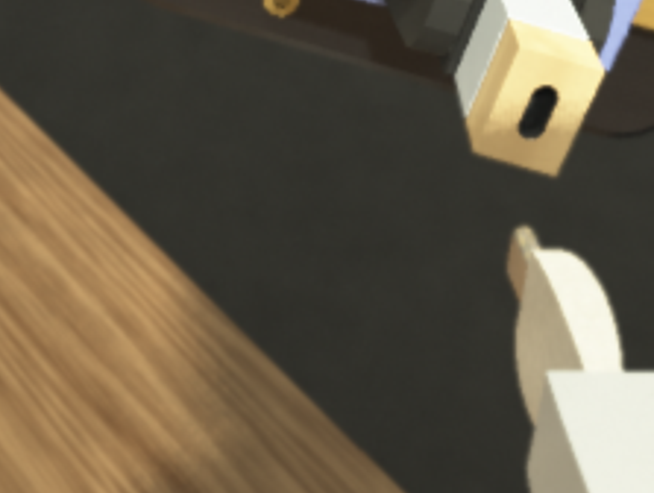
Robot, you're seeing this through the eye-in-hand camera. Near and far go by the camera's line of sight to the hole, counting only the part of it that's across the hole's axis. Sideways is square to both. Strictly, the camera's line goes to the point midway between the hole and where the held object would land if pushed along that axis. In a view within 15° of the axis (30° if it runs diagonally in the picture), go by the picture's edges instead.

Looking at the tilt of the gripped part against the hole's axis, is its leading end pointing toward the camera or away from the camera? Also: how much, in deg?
toward, 4 deg
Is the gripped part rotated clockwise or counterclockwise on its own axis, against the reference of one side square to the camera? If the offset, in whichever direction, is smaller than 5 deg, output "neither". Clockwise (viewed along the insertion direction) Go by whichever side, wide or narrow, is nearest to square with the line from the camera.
clockwise
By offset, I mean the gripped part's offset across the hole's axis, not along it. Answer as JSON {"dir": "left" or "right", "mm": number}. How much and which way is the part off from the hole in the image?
{"dir": "left", "mm": 4.8}
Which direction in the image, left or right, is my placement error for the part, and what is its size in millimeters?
Left, 4.8 mm
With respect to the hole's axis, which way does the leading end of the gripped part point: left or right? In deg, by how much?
left, 4 deg
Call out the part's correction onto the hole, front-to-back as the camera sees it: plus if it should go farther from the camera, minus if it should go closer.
-2.4 mm
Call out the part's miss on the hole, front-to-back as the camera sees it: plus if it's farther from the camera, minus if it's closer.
+2.4 mm
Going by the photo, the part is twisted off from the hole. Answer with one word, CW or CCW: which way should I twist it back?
CW
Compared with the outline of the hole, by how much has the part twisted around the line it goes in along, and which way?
Anticlockwise, 14°.
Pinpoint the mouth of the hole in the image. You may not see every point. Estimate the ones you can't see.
(538, 112)
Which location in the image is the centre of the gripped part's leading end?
(519, 251)
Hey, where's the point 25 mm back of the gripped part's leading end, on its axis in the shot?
(612, 463)
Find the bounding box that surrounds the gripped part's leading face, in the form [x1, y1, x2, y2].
[506, 226, 532, 275]
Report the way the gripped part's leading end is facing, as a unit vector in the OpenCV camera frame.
[0.00, -0.49, 0.87]
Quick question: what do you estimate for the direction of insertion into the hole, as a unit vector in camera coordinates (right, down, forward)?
[0.09, -0.46, 0.88]
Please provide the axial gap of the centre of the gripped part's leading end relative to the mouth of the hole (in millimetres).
17.5 mm
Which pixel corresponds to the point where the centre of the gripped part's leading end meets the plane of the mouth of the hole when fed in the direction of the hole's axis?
(492, 152)
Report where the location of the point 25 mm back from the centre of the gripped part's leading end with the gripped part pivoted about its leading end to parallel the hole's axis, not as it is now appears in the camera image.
(575, 452)
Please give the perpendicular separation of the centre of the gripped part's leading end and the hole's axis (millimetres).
5.3 mm
